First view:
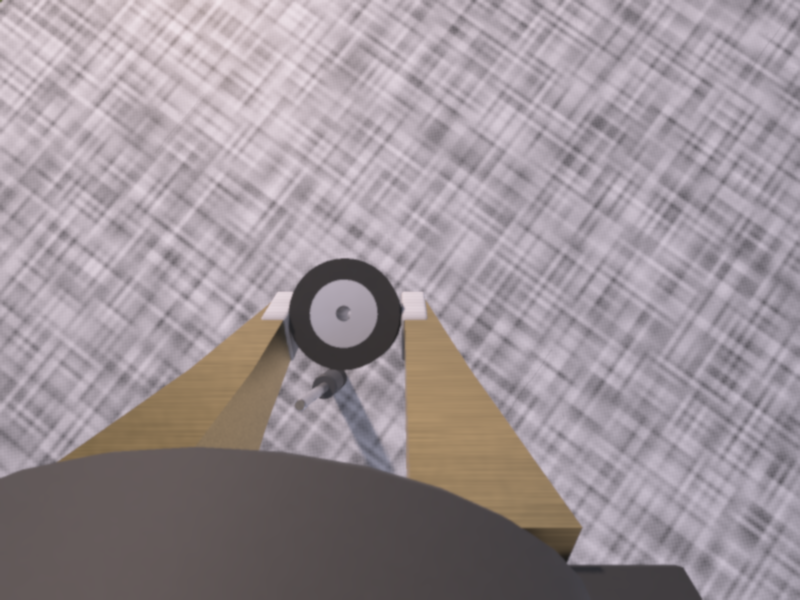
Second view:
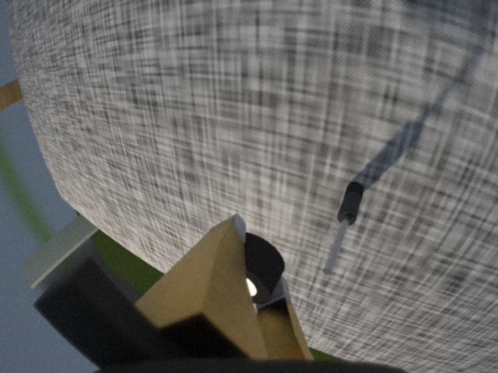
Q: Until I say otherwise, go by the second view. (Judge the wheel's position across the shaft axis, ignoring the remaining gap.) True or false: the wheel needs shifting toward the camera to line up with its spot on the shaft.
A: True
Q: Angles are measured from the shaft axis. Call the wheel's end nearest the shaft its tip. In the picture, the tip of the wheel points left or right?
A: left
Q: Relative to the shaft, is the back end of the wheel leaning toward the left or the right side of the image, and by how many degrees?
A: Toward the right side, 2 degrees
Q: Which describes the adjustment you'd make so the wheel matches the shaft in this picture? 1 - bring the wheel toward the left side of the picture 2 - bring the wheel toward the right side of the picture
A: 2
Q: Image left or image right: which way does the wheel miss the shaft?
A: Image left
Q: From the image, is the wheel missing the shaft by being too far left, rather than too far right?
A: Yes
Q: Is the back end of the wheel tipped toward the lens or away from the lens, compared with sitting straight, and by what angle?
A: Away from the lens, 2°
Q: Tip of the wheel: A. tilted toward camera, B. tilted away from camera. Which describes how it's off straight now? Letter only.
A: A
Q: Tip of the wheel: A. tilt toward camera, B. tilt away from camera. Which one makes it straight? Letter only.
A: B
